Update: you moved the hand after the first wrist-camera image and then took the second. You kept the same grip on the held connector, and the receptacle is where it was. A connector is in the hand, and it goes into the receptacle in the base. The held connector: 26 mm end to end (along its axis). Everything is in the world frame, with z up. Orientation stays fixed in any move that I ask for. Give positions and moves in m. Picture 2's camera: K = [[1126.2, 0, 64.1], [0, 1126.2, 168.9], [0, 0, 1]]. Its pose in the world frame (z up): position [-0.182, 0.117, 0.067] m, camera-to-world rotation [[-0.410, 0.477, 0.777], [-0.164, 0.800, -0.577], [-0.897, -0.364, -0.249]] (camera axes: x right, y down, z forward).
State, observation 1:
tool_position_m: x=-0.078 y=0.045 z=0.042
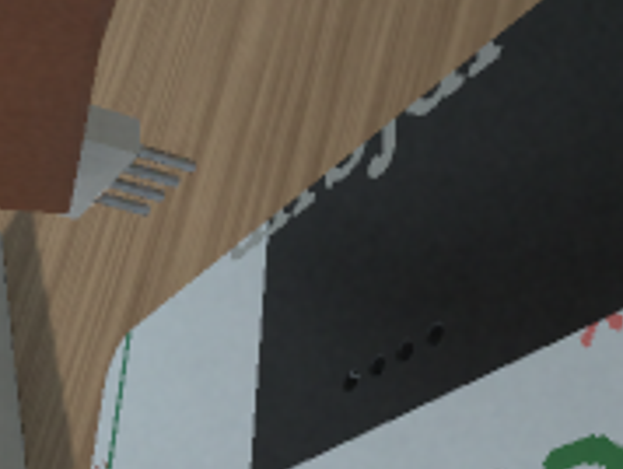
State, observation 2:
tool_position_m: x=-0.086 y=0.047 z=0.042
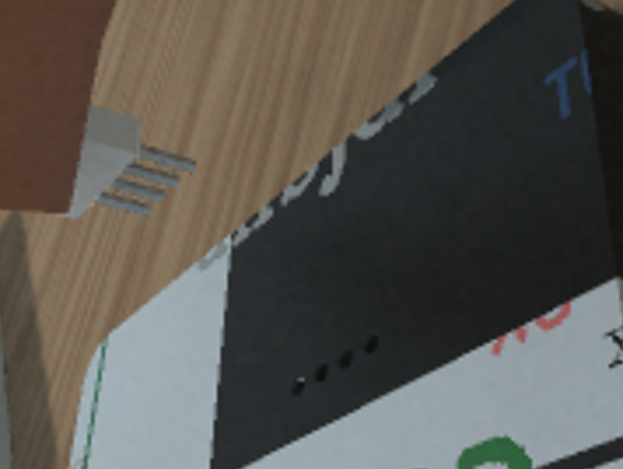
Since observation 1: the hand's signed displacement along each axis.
x=-0.008 y=0.002 z=0.000

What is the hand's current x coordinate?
-0.086
